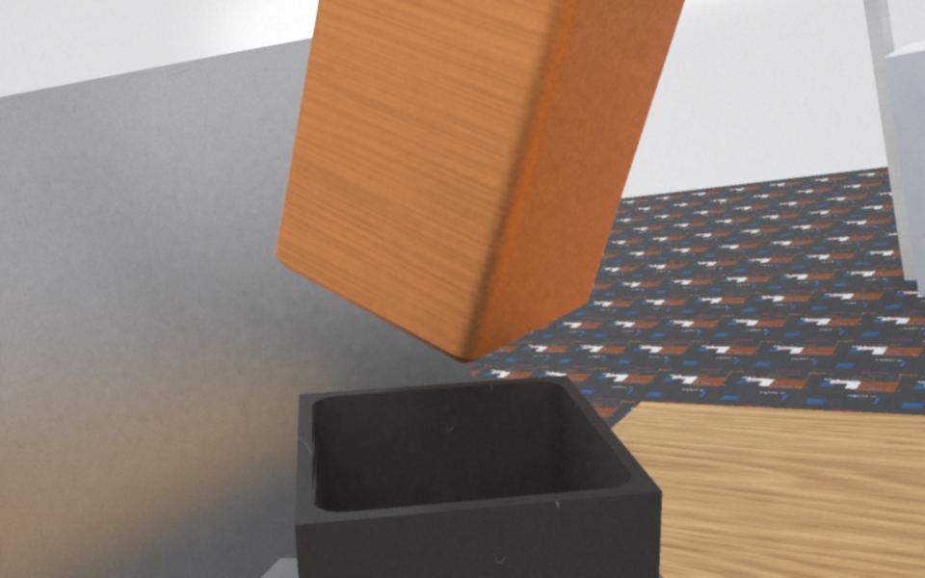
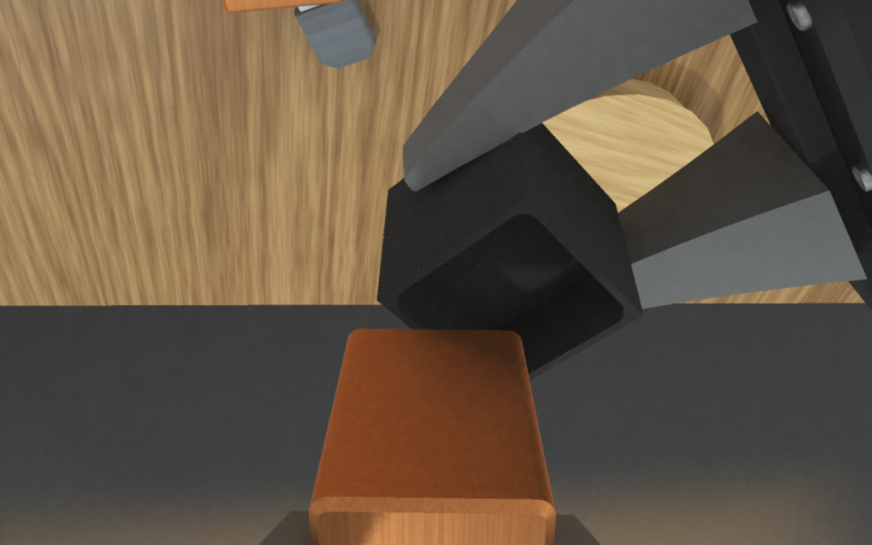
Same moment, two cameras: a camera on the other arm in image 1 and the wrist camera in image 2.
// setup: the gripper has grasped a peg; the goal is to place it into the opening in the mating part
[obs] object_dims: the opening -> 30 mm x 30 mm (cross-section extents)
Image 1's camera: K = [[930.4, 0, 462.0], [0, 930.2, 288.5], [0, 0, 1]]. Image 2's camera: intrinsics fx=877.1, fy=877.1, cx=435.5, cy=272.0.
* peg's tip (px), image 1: (435, 286)
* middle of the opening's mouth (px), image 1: (455, 436)
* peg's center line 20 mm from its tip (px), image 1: (475, 127)
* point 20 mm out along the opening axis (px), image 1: (451, 250)
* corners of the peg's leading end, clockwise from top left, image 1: (279, 264), (414, 227), (578, 306), (464, 365)
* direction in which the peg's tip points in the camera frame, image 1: [-0.23, 0.89, 0.39]
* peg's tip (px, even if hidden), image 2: (433, 402)
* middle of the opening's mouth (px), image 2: (510, 307)
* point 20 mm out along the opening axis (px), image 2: (517, 392)
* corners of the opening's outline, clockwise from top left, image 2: (389, 300), (526, 207), (631, 314), (497, 391)
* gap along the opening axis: 12.2 mm
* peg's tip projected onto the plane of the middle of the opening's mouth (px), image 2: (435, 352)
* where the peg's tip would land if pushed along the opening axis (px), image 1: (438, 382)
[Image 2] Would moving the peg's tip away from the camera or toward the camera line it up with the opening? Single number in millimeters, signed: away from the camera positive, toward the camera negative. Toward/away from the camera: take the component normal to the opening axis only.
-10.5
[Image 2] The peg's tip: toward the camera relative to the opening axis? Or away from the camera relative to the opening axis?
away
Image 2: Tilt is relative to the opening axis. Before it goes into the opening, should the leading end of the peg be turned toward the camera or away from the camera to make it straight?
toward
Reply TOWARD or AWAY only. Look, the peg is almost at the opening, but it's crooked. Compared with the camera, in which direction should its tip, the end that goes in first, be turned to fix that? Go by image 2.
TOWARD
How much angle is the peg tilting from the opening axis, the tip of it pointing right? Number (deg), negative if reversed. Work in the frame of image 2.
-1
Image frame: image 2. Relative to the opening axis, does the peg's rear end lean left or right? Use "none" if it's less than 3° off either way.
none
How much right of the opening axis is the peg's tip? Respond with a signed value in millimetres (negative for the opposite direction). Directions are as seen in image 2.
-13.7
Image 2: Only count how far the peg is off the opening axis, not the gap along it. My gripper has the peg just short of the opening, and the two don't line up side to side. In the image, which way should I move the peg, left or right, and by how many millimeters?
Right, 13.7 mm
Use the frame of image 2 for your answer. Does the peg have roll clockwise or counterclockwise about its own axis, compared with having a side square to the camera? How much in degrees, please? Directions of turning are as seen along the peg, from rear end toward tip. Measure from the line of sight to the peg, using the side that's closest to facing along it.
0°
